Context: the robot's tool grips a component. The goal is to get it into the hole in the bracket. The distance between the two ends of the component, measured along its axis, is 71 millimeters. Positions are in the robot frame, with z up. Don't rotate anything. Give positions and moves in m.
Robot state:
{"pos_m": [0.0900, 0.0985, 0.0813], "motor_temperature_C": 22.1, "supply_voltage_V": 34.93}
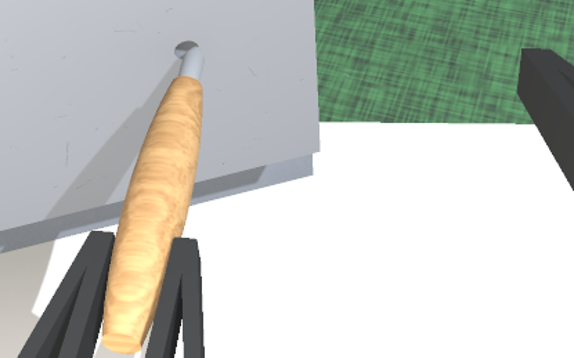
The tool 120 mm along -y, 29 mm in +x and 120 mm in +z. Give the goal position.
[0.1190, -0.0215, 0.2013]
